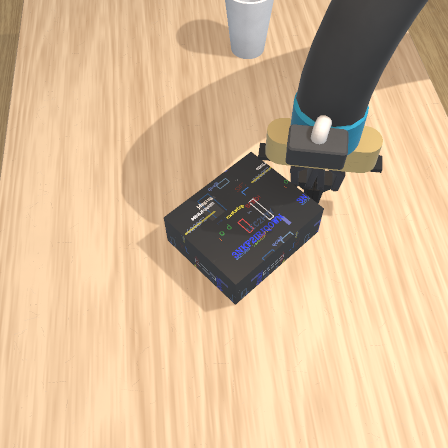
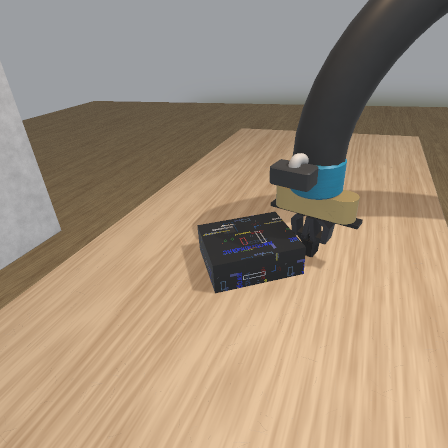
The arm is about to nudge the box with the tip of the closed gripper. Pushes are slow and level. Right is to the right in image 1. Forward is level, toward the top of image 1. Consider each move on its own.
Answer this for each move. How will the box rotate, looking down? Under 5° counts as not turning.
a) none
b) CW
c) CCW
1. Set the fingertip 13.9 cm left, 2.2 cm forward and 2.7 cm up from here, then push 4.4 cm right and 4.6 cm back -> a
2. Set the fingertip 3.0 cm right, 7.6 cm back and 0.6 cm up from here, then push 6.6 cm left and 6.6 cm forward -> c
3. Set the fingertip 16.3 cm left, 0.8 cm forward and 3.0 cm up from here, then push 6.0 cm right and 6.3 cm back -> c
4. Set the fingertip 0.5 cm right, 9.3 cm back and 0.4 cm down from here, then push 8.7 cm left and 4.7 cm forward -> a
